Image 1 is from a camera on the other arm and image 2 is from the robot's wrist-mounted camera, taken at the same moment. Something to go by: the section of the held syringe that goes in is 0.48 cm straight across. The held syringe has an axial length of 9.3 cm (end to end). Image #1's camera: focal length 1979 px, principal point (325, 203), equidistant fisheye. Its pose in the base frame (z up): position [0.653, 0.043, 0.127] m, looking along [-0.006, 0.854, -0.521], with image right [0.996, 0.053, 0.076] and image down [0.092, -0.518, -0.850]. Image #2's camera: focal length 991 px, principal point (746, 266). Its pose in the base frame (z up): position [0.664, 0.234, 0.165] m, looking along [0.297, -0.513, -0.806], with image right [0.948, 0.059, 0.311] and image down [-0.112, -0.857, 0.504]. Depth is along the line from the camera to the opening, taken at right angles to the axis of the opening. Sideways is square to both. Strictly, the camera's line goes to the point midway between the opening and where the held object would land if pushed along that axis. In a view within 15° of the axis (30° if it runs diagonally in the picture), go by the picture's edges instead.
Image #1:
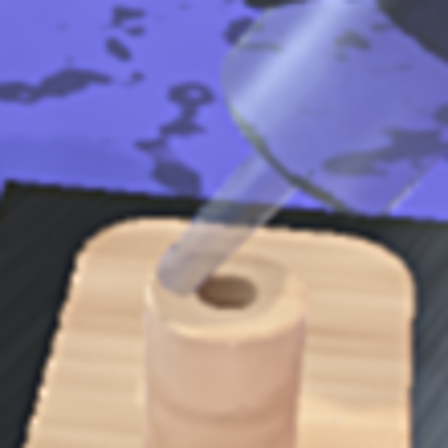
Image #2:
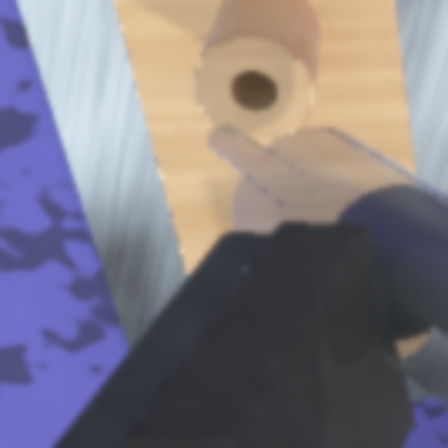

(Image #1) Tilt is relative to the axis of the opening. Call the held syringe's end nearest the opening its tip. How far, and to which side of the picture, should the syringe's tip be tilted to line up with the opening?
32.3° to the right
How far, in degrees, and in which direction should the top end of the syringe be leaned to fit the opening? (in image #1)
32.3° to the left
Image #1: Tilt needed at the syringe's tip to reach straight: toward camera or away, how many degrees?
Toward, 7.4°
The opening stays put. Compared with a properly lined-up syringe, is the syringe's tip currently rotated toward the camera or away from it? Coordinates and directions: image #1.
The tip is rotated 7.4° away from the camera.
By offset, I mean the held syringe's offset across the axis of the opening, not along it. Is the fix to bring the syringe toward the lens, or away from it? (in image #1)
Away from the lens, 4 mm.
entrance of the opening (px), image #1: (227, 291)
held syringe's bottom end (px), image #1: (174, 279)
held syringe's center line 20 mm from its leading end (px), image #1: (317, 123)
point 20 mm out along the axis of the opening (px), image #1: (239, 88)
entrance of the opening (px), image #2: (254, 91)
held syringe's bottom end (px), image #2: (222, 138)
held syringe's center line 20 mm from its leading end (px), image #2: (310, 200)
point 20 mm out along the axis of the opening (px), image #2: (238, 155)
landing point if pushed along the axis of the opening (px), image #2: (225, 126)
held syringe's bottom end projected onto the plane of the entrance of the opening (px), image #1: (173, 317)
